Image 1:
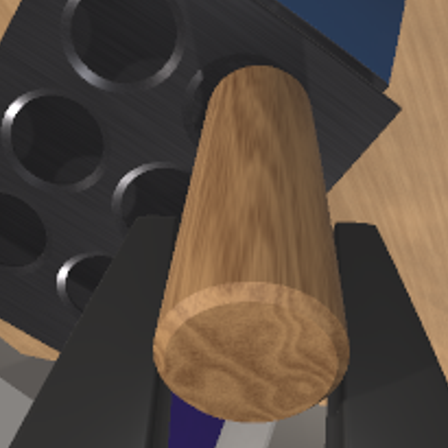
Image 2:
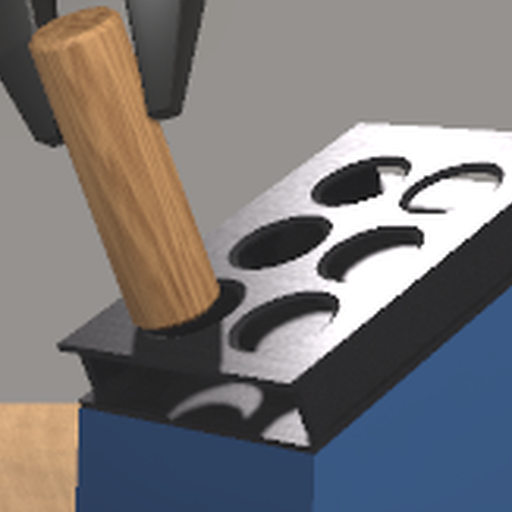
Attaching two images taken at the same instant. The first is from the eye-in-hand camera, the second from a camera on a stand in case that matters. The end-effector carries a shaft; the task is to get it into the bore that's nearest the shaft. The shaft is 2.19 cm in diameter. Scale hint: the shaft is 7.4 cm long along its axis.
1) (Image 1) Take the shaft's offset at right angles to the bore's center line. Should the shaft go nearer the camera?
No
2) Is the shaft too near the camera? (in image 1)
Yes
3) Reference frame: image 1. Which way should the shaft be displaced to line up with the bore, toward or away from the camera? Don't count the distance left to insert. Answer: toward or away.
away
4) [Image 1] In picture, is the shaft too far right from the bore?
Yes
